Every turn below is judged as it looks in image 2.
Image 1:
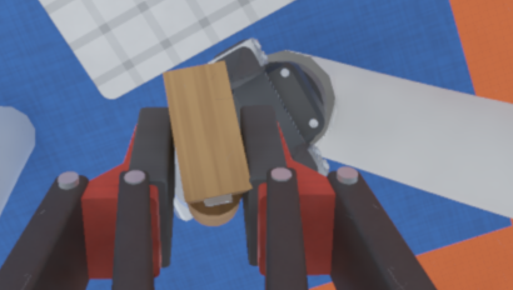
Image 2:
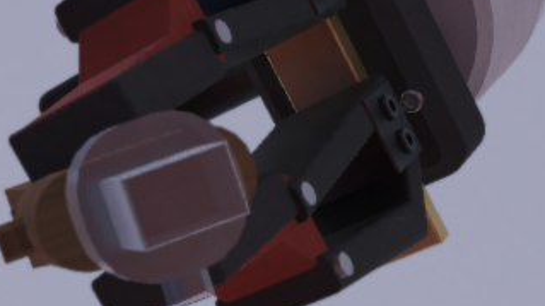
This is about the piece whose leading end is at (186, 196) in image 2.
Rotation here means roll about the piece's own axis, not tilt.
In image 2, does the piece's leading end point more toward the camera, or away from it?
Toward
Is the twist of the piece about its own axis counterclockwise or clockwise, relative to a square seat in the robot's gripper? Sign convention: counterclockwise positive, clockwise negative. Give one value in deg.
-10
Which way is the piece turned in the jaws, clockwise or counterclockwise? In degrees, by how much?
Clockwise, 10°
